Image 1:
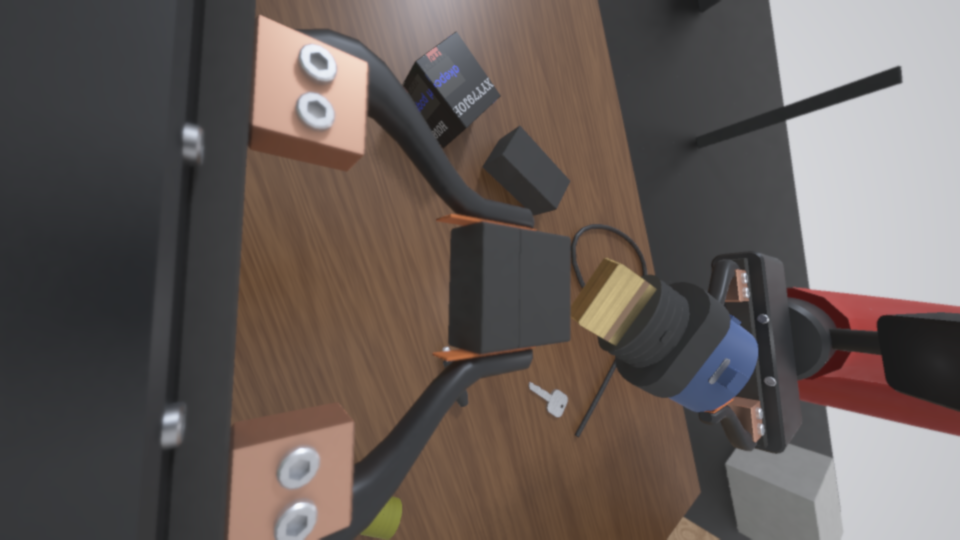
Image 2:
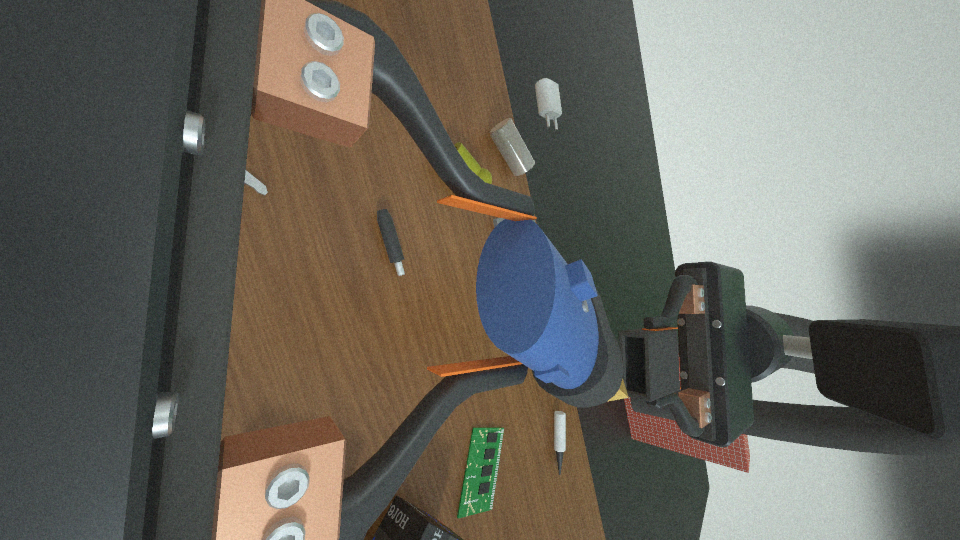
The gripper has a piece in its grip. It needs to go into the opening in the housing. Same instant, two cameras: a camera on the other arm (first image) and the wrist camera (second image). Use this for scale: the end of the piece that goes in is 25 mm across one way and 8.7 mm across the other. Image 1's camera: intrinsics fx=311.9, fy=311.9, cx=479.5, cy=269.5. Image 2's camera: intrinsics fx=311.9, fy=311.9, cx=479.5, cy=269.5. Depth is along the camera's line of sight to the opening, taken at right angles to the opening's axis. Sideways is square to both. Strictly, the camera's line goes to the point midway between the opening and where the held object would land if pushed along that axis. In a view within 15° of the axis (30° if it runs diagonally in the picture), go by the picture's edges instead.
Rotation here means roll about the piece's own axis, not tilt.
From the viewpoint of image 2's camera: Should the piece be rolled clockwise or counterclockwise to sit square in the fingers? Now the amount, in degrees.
Clockwise, 26 degrees

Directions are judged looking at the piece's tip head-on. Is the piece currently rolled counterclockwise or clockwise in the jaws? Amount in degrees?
Clockwise, 26 degrees

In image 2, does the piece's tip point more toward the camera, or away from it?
Away

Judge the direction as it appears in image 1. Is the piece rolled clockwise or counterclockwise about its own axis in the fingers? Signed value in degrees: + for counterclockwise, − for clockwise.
-26
